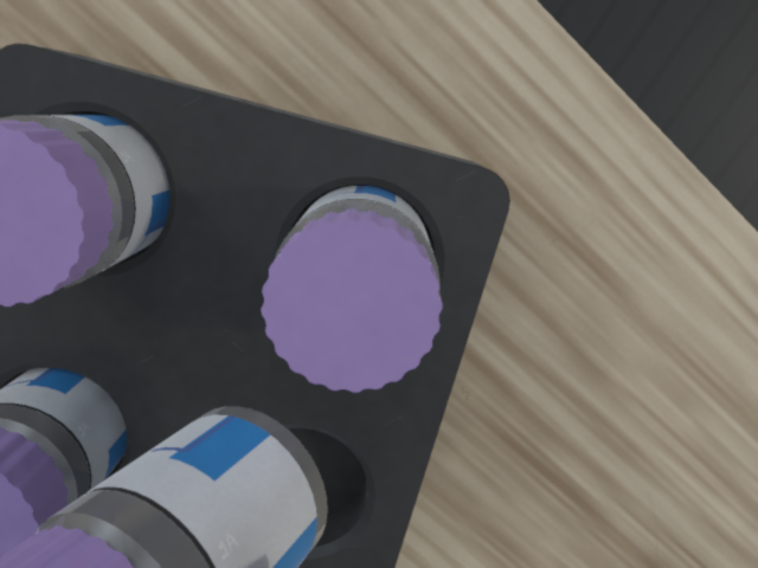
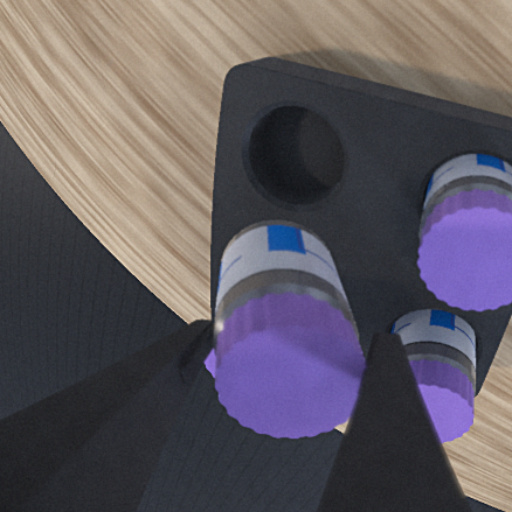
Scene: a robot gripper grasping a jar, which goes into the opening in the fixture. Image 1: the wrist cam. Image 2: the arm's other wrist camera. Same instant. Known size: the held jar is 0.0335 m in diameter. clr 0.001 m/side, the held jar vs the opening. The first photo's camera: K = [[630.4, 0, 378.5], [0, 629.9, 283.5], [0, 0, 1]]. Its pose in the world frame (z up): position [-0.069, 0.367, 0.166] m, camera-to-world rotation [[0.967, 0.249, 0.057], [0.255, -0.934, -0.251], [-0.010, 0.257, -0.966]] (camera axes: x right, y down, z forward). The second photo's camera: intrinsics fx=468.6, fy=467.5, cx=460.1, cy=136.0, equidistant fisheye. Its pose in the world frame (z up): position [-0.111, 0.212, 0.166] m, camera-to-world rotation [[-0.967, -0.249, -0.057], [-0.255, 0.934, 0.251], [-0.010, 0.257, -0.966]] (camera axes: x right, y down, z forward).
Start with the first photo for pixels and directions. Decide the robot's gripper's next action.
Swing the jar's back end 22° to the right and 8° nearer to the camera, pivoting on its leading end. Shift the jar 9.6 mm to the right and 22.3 mm further from the camera. Then slide it straight in.
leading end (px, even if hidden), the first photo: (258, 479)
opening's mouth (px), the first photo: (298, 494)
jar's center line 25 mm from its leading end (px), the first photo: (170, 559)
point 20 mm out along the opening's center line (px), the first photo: (287, 545)
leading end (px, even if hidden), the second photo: (277, 269)
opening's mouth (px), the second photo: (292, 158)
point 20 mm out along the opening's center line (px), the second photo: (270, 178)
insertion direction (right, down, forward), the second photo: [0.01, -0.26, 0.97]
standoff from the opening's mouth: 31.6 mm
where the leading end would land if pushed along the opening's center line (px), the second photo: (308, 224)
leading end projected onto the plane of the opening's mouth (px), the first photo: (283, 408)

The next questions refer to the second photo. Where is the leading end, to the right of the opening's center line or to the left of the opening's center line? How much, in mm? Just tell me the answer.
right, 3.0 mm

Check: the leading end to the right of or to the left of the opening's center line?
right

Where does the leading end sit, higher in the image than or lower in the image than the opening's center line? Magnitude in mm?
lower, 24.1 mm

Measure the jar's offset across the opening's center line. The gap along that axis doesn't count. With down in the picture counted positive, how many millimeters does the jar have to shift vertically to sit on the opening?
-24.1 mm

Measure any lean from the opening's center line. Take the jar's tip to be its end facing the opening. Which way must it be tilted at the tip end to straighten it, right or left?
right

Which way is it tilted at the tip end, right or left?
left
